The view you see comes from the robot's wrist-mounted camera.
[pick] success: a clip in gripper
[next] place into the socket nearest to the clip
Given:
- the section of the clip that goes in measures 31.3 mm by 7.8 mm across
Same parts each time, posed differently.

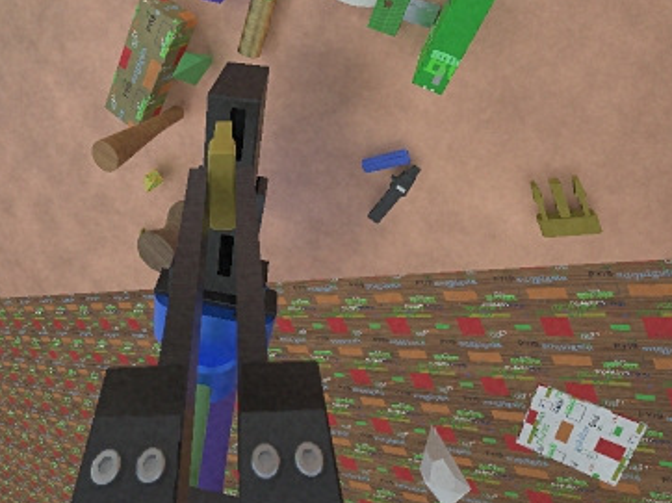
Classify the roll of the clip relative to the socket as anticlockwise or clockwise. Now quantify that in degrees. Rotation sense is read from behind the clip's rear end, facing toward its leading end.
6° anticlockwise

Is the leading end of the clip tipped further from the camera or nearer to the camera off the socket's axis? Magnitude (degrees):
6° further

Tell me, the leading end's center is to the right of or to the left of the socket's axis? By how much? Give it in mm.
3 mm left

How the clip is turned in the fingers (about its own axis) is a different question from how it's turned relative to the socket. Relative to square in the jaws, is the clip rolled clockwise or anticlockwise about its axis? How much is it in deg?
0°

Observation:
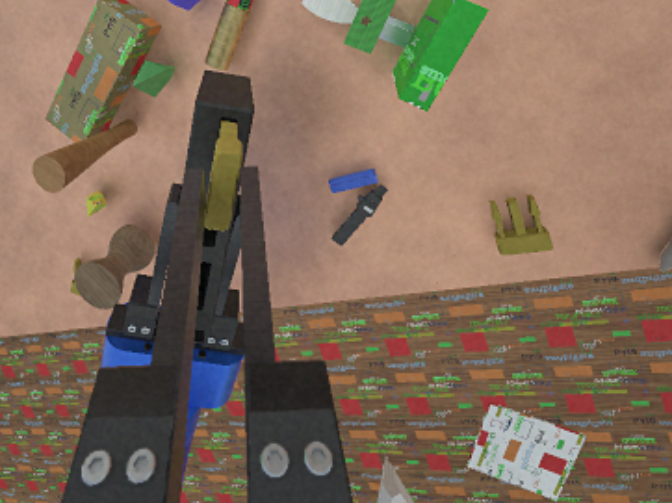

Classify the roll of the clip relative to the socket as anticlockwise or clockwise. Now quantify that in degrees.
0°

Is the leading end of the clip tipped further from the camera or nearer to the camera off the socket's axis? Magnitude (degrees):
0°

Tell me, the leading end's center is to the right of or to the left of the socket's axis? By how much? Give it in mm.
0 mm

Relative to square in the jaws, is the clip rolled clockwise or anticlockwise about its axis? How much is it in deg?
11° clockwise
